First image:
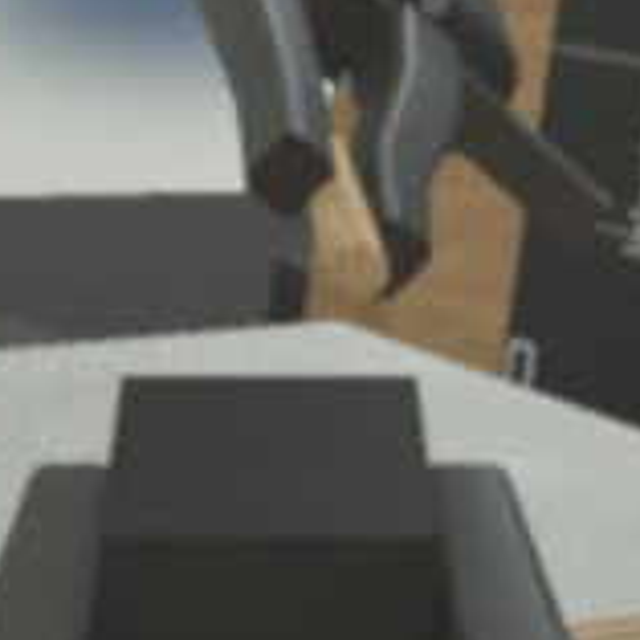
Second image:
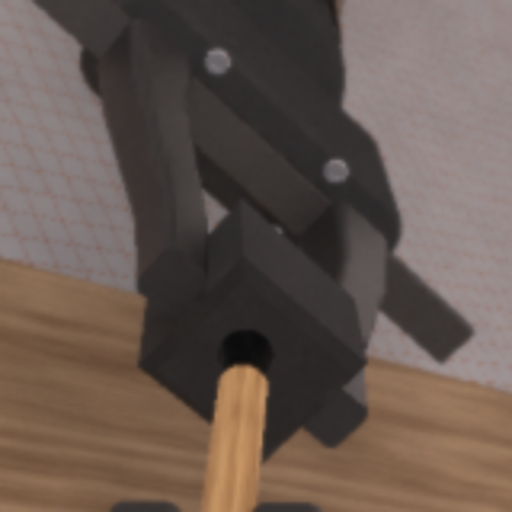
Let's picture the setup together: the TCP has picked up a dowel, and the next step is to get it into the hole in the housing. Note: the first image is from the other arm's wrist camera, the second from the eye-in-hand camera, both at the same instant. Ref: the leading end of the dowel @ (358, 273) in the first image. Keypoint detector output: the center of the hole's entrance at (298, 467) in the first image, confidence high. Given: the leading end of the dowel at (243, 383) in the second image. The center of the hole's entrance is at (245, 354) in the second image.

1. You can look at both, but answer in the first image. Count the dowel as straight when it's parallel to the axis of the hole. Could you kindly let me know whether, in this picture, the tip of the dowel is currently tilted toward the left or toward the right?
The tip is tilted toward the right.
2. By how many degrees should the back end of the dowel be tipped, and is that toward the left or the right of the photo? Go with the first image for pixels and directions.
2.8°, toward the right.
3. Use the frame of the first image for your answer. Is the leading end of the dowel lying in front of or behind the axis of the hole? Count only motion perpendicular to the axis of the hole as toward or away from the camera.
In front
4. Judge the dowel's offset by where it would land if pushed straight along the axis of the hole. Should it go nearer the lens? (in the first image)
No
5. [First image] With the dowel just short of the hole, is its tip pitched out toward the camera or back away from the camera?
Out toward the camera
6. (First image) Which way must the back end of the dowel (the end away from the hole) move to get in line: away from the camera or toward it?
Toward it
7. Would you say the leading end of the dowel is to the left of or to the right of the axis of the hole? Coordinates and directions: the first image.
Right
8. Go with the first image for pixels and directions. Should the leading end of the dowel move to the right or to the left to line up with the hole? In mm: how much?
6.9 mm left
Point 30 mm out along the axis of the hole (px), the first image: (294, 317)
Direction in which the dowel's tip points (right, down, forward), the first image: [0.04, 0.41, -0.91]
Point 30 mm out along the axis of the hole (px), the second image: (248, 454)
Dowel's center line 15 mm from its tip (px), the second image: (234, 455)
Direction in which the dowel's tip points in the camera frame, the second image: [0.10, -0.65, 0.75]
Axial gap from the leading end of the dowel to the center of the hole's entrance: 27.5 mm
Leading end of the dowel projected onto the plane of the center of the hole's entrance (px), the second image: (241, 297)
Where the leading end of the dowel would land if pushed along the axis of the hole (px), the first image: (372, 407)
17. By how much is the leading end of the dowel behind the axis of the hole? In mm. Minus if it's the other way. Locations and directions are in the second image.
-8.9
